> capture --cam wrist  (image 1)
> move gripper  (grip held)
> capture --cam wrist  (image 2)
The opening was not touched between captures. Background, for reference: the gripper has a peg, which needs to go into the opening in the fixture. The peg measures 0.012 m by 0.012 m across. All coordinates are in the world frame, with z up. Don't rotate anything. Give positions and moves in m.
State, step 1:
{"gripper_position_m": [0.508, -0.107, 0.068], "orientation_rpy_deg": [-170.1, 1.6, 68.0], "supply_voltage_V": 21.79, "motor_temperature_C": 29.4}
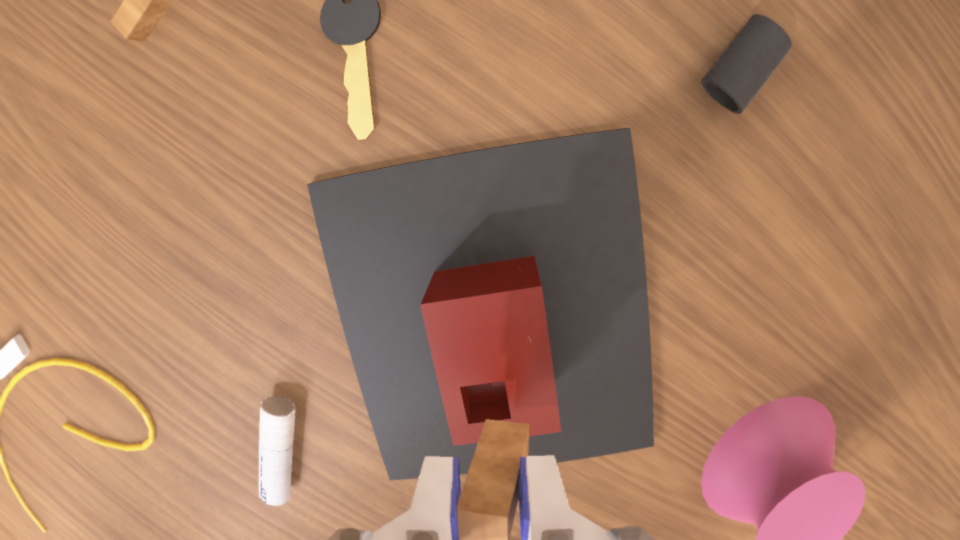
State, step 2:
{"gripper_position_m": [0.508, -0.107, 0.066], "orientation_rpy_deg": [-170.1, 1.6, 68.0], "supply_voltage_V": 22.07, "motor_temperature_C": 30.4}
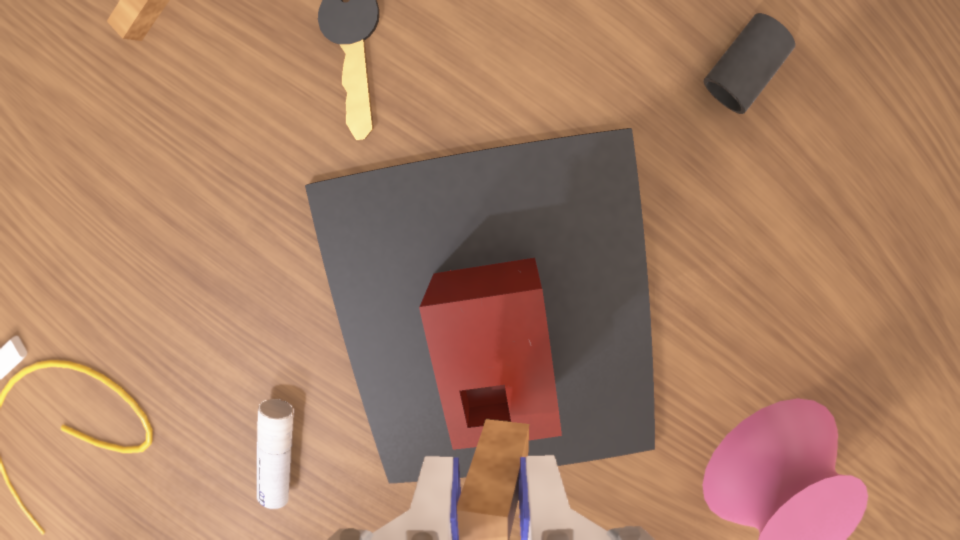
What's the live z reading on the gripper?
0.066
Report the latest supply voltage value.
22.07 V
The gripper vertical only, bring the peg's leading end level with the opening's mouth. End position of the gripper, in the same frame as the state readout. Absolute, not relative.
[0.508, -0.107, 0.054]
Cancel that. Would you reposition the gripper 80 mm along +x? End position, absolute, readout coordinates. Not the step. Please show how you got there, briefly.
Now at [0.508, -0.107, 0.066]
Move by [0.080, 0.000, 0.000]
x: 0.508 + 0.080 = 0.588
y: -0.107 + 0.000 = -0.107
z: 0.066 + 0.000 = 0.066
So: [0.588, -0.107, 0.066]
